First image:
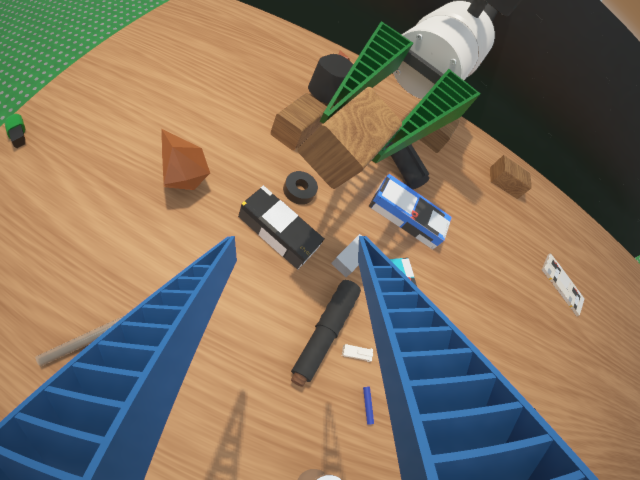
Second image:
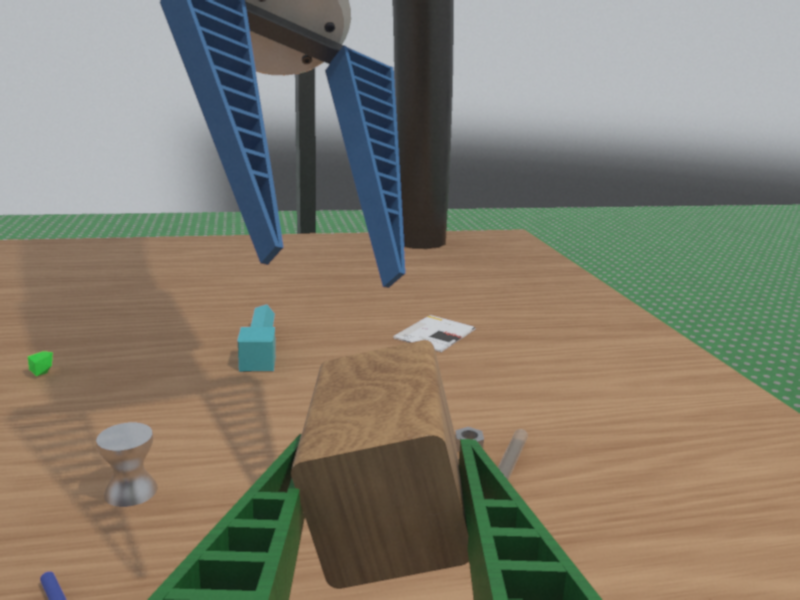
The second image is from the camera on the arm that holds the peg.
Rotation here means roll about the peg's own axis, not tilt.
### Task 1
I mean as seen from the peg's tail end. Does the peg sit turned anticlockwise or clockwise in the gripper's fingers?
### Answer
anticlockwise

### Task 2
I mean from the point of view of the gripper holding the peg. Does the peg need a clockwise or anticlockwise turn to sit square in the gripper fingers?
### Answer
clockwise

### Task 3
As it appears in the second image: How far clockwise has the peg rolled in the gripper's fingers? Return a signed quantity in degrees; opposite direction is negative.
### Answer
-15.4

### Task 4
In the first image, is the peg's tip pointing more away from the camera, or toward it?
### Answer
toward

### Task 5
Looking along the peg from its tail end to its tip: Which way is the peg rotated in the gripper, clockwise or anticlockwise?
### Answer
anticlockwise
